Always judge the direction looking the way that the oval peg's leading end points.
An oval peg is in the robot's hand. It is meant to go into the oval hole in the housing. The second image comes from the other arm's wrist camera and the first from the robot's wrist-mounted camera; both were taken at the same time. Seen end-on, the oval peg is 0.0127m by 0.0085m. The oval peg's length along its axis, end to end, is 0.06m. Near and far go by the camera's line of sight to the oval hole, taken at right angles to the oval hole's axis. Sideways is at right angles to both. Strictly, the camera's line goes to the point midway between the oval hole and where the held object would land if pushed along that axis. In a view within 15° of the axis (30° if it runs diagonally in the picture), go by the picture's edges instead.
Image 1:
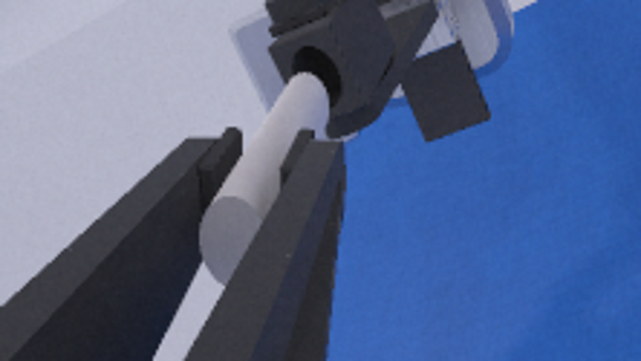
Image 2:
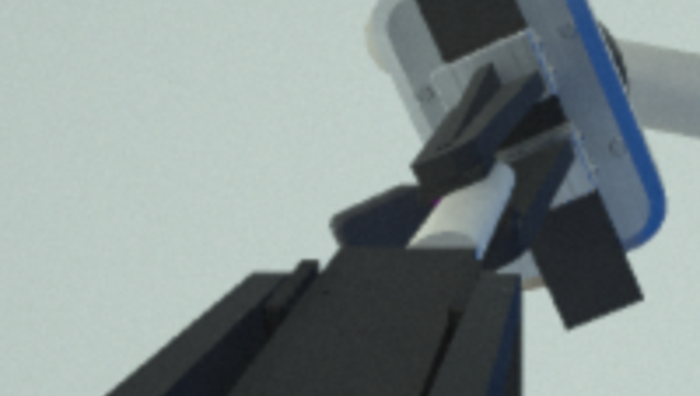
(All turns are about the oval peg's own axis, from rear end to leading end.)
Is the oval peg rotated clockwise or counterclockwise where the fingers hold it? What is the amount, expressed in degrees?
0.0°
